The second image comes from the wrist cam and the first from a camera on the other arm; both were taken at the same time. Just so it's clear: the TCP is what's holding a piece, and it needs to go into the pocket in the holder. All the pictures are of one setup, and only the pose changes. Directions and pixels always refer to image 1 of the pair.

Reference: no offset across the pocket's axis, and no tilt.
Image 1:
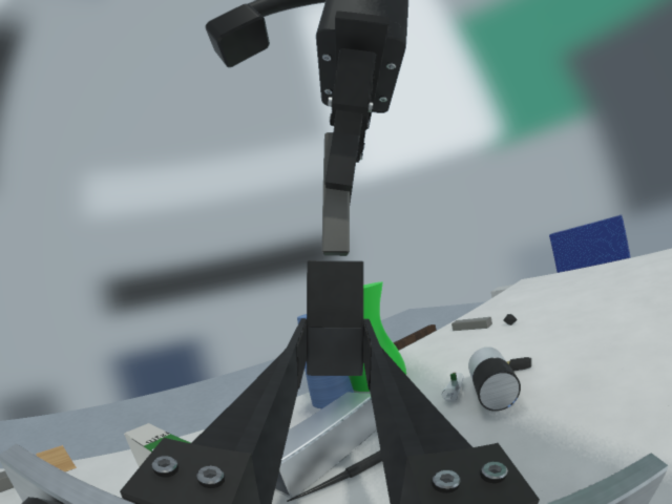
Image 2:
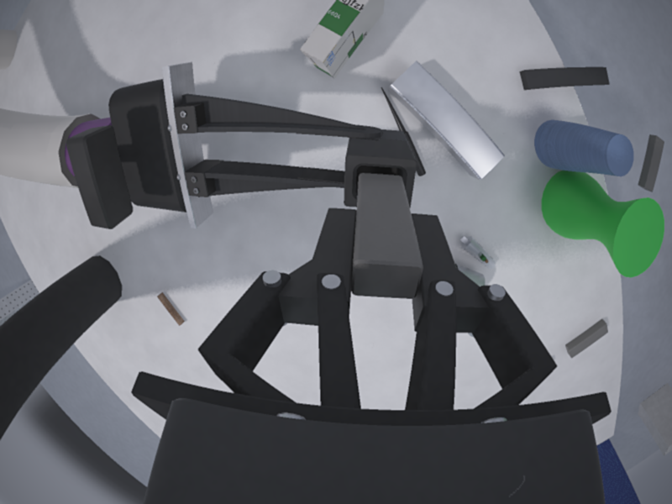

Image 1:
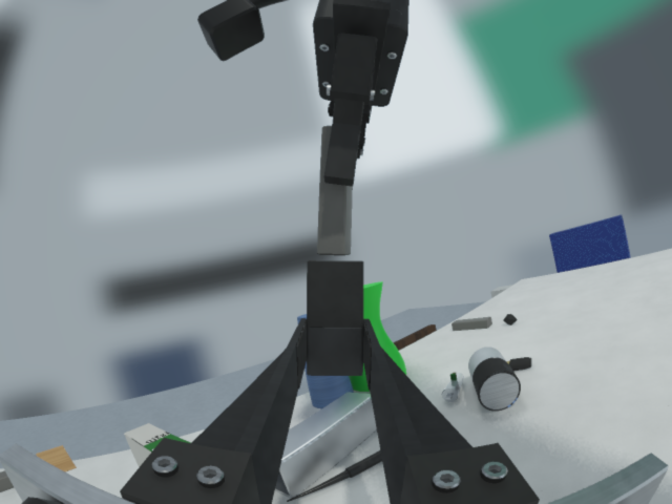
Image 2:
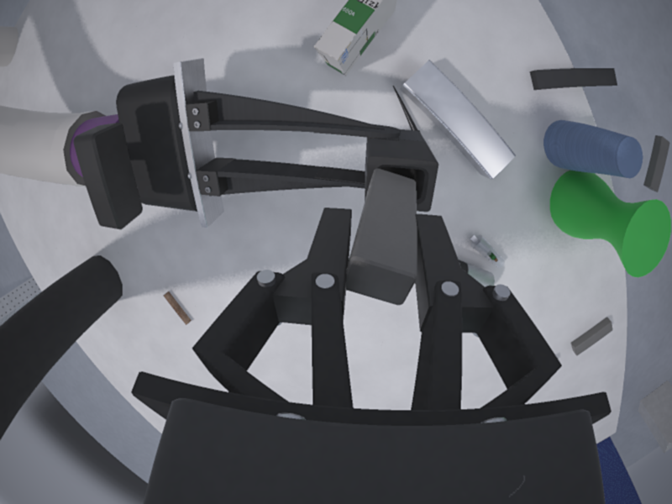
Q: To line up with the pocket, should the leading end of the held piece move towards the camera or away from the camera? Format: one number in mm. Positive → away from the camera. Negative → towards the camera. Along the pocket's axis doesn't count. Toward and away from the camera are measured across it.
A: 4.5
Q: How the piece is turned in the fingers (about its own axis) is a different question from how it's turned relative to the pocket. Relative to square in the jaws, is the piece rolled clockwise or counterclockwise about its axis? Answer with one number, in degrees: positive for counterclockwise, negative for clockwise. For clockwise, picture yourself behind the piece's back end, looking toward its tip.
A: -12
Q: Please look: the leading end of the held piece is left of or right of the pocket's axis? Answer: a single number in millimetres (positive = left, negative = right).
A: 0.6
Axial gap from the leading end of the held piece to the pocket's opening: 3.5 mm

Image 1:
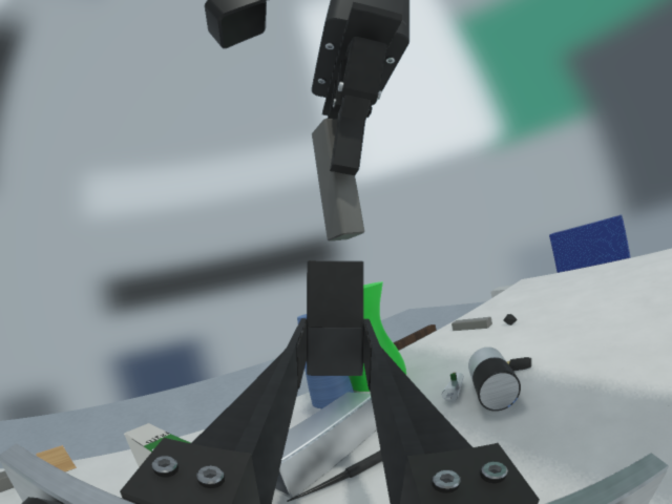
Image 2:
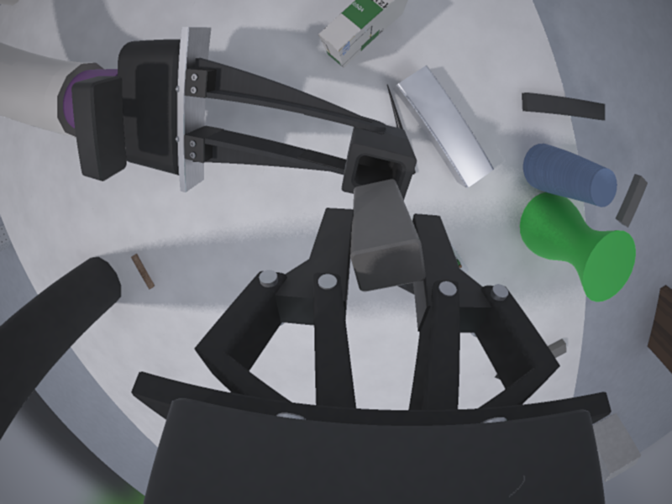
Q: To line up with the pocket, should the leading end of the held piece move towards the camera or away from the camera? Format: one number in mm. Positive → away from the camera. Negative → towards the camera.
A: -0.3
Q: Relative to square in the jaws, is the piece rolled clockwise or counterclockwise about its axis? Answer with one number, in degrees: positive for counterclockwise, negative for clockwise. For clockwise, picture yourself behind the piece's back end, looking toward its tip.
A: 17
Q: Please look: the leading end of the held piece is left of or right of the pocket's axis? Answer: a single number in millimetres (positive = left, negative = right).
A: -4.8
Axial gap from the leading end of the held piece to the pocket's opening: 12.6 mm

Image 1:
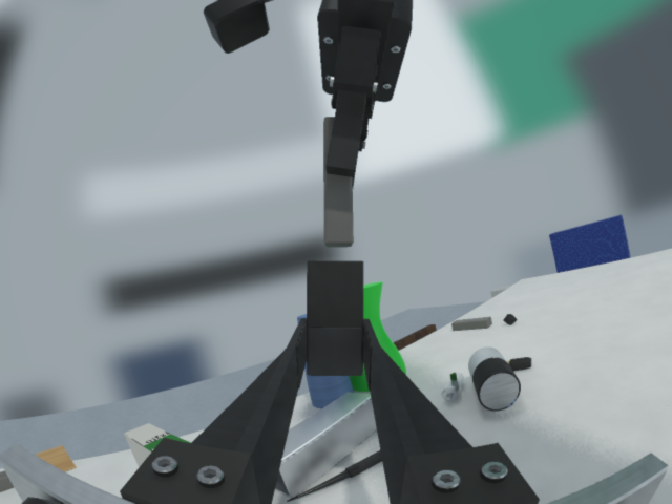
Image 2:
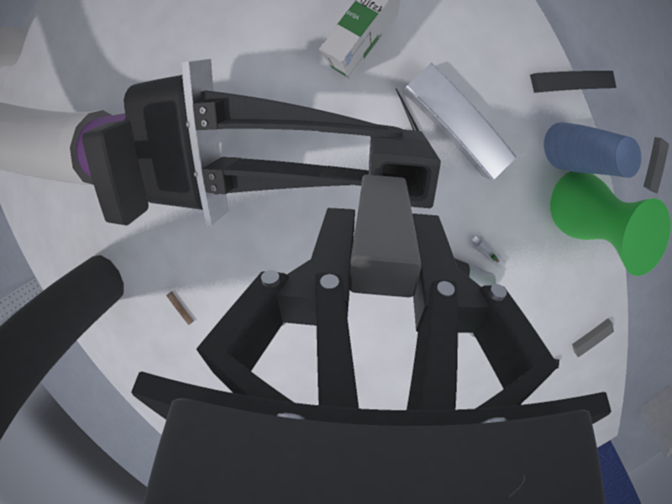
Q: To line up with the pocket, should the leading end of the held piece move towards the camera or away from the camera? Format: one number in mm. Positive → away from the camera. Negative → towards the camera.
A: 9.7
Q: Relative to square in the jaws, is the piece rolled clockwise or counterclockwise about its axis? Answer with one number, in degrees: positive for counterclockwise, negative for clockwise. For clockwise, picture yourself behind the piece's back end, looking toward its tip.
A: 0
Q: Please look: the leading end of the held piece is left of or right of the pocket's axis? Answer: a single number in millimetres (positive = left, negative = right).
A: -1.4
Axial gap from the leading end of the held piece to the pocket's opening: 7.3 mm
